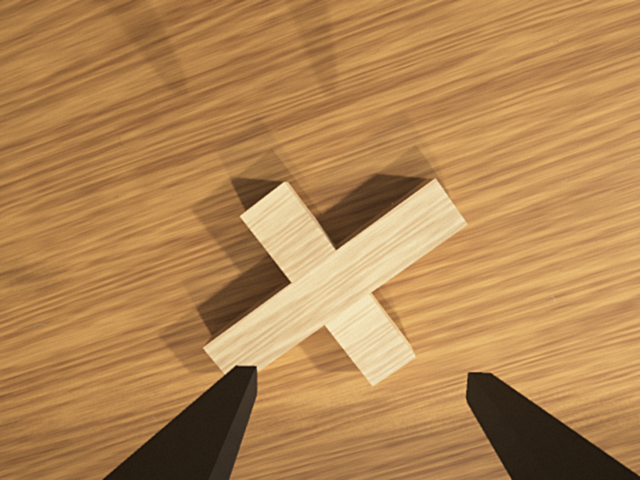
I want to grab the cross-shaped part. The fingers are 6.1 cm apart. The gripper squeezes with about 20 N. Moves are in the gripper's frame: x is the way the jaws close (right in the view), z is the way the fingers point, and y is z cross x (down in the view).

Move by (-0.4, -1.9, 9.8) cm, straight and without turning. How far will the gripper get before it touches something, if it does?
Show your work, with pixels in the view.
Path of the gripper's tip: (361, 382) to (341, 252)
Height above the table: 8.9 cm to -0.9 cm
After 7.7 cm, a finger hits the cross-shaped part at (281, 261).
Answer: About 7.7 cm
